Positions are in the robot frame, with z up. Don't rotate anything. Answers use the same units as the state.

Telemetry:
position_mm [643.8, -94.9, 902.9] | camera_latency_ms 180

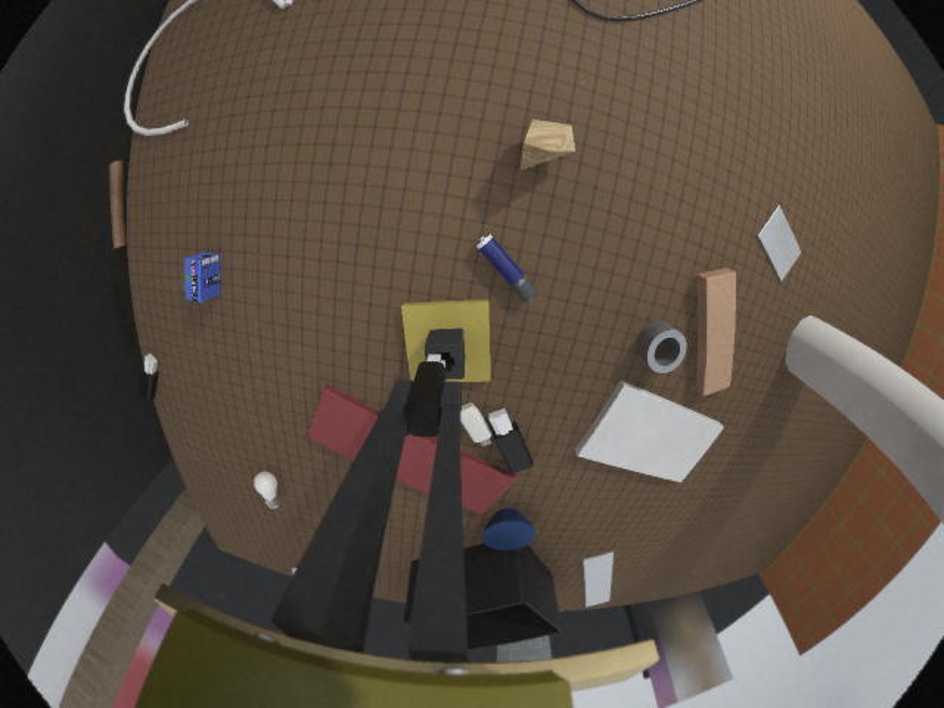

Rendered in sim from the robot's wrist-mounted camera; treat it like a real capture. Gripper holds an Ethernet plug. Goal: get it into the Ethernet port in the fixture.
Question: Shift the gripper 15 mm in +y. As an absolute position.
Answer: [643.8, -79.9, 902.9]

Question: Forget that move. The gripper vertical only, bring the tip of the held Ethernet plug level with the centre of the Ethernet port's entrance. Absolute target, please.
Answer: [643.8, -94.9, 901.5]
